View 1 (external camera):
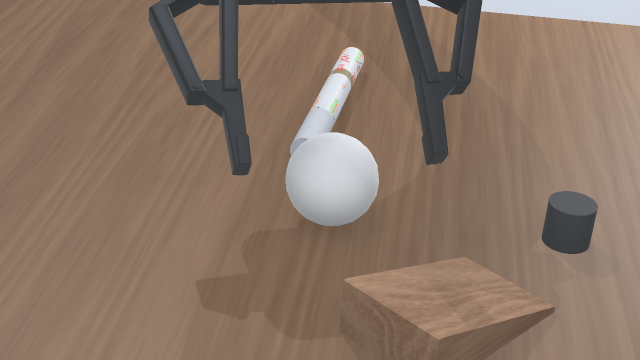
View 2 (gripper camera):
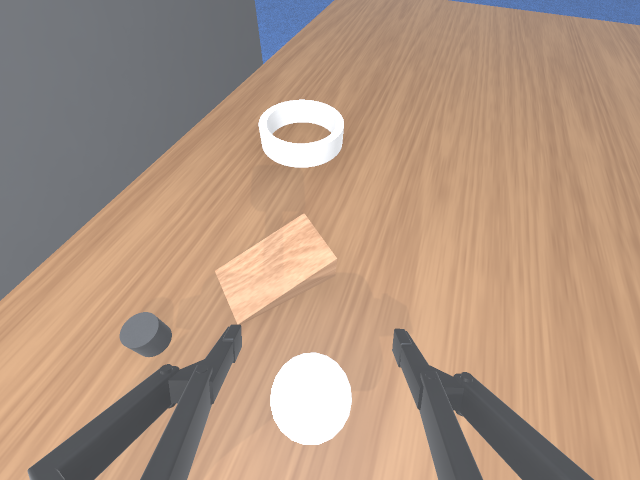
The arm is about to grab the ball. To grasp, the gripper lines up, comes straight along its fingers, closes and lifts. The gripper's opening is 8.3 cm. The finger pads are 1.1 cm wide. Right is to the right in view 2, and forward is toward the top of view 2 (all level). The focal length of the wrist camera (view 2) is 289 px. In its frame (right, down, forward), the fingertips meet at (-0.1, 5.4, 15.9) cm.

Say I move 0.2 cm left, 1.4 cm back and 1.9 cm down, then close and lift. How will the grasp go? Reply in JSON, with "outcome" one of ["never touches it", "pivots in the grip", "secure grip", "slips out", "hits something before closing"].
{"outcome": "secure grip"}
